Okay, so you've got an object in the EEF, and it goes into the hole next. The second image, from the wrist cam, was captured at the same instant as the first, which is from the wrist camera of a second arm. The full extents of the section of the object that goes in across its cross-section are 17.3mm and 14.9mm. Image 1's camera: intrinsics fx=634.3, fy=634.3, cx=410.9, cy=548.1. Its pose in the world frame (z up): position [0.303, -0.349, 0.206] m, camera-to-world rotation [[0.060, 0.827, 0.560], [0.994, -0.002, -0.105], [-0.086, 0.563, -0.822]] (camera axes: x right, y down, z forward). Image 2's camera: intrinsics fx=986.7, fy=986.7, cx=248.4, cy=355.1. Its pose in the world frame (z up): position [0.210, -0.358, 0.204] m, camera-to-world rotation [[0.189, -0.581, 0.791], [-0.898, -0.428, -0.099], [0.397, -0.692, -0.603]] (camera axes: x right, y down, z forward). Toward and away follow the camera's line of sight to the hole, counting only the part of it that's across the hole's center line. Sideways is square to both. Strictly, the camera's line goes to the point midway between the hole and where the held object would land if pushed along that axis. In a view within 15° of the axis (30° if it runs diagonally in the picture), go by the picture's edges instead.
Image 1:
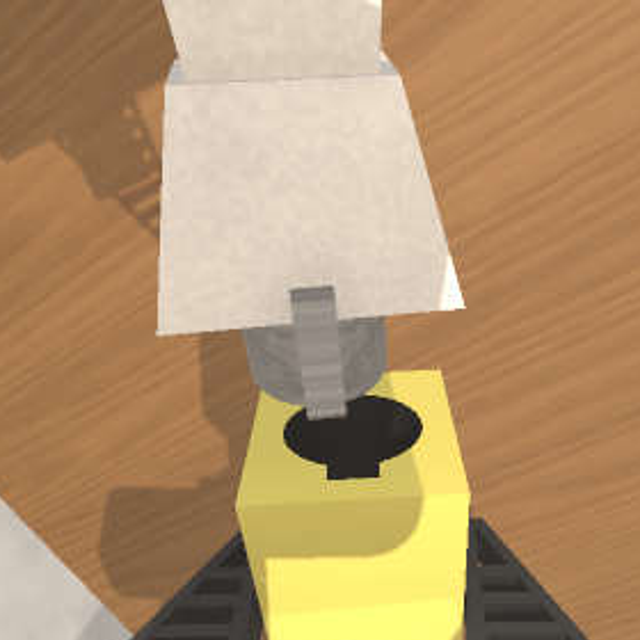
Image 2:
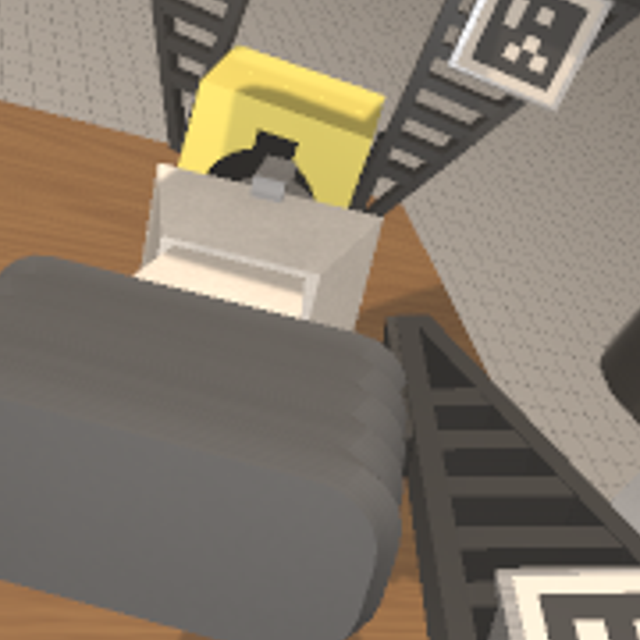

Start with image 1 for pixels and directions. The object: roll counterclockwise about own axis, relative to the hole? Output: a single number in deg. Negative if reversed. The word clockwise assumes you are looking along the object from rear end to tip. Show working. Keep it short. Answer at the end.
Across its tip, its midline runs from (256, 375) to (382, 363)
Matched to the hole, that would run from (256, 372) to (383, 366)
So it's rolled about 6° counterclockwise
=> 6

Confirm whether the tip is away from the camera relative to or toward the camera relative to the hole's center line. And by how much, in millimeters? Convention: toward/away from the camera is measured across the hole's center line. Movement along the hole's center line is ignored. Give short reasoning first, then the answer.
Image 1: tip at (320, 369), hole at (352, 427)
Image 2: tip at (268, 229), hole at (256, 207)
Let g be the gap along the axis, d the offset away from image 1's camera, and s the offset to the right in image 1
s ≈ -3.1 mm
In image 1 it looks 6.6 mm out along the axis: 0.86 g + 0.5 d + 0.01 s = 6.6
In image 2 it looks 1.8 mm out along the axis: 0.38 g + 0.9 d + 0.22 s = 1.8
Solving: g = 8.1 mm, d = -0.7 mm
=> toward, 0.7 mm

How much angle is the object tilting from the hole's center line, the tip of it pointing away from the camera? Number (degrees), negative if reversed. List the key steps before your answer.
If it were straight, the object would be seen about 65° from end-on
It's seen about 59° from end-on
Its rear end leans 65 - 59 = 6° toward the camera, so its tip points away from the camera
=> 6

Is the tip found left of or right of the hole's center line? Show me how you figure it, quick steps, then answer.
Tip at (320, 369), hole at (352, 427)
Gap along the axis ≈ 8.1 mm
Pushed straight in, it lands at (327, 432)
Its miss has a component of 25.7 px left
Scale that way ≈ 8.33 px/mm
Offset = 25.7 / 8.33 = 3.1 mm
=> left
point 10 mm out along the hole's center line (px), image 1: (345, 348)
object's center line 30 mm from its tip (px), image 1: (277, 23)
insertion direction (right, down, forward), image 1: [0.02, 0.75, 0.66]
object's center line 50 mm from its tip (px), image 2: (185, 382)
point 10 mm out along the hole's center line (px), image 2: (242, 232)
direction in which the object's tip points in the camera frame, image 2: [0.16, -0.38, 0.91]
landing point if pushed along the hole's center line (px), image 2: (278, 208)
